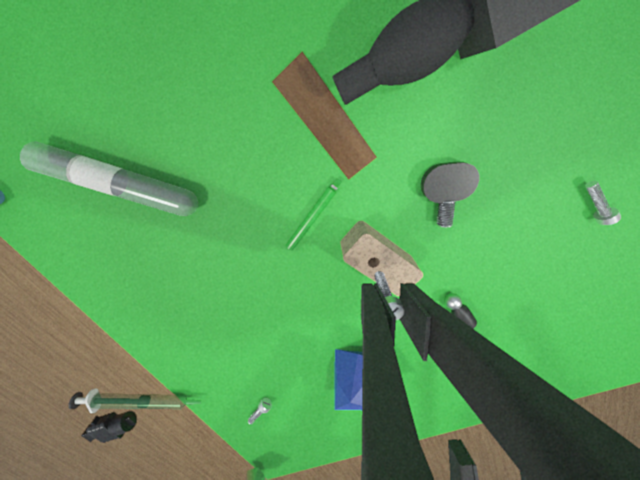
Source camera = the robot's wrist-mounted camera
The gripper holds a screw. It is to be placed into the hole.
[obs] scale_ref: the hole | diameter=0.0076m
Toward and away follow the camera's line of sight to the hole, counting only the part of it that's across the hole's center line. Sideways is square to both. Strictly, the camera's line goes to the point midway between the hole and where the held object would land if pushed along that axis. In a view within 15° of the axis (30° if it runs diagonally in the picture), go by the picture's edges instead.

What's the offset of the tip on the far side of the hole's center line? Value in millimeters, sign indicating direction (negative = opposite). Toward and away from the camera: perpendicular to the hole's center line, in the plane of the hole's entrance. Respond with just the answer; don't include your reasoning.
1.4
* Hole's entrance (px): (373, 262)
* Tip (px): (379, 275)
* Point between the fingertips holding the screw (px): (387, 300)
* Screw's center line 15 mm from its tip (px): (384, 291)
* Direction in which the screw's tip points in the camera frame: [-0.01, -0.44, 0.90]
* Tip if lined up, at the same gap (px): (377, 273)
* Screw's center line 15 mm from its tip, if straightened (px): (385, 291)
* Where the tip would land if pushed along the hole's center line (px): (374, 264)
